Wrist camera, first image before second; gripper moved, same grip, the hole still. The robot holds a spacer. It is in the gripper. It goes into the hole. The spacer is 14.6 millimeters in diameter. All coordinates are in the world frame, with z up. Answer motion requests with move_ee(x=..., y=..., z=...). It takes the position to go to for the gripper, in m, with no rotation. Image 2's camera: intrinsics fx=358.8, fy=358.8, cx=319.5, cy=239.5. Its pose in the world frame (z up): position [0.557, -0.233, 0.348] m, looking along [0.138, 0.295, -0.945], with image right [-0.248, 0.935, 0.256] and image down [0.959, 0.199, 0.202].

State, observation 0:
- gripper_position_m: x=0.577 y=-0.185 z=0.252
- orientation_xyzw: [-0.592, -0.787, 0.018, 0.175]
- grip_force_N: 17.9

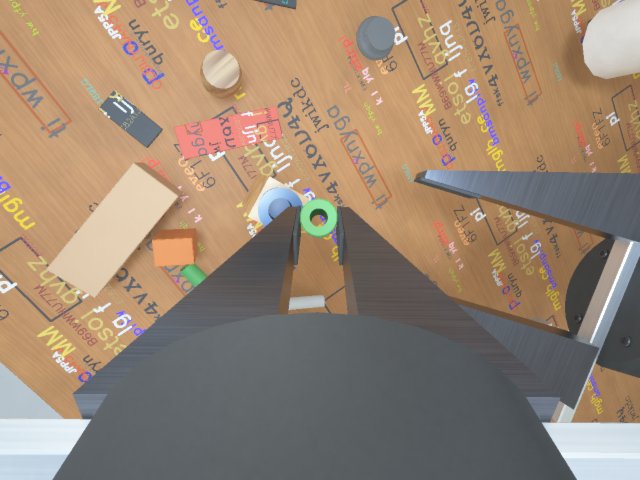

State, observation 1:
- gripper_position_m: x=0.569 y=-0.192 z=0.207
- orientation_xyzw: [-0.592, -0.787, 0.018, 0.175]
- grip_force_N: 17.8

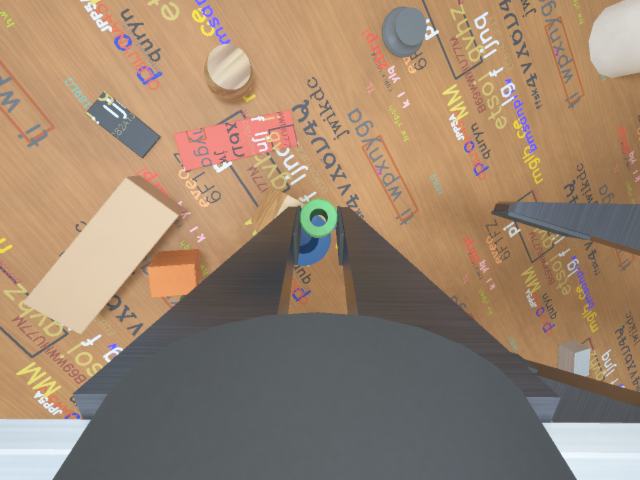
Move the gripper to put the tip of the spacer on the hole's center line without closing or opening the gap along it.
move_ee(x=0.580, y=-0.195, z=0.207)
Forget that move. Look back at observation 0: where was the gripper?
x=0.577 y=-0.185 z=0.252
